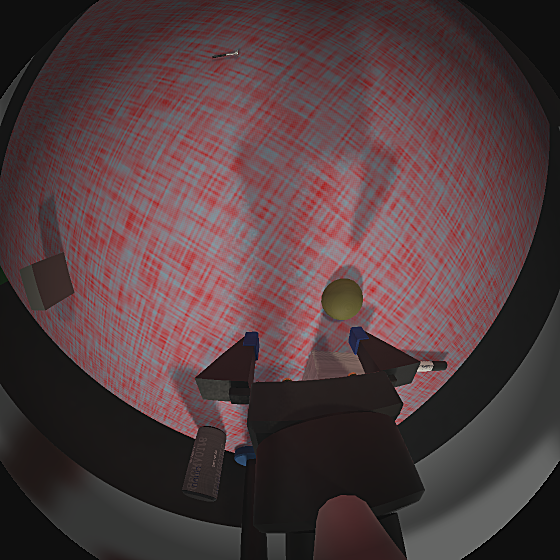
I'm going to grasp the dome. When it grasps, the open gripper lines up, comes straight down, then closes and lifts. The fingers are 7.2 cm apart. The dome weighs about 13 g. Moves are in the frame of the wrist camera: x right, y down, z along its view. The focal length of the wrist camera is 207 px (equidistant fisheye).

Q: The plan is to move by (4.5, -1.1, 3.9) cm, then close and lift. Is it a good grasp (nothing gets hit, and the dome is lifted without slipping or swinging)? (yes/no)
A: no
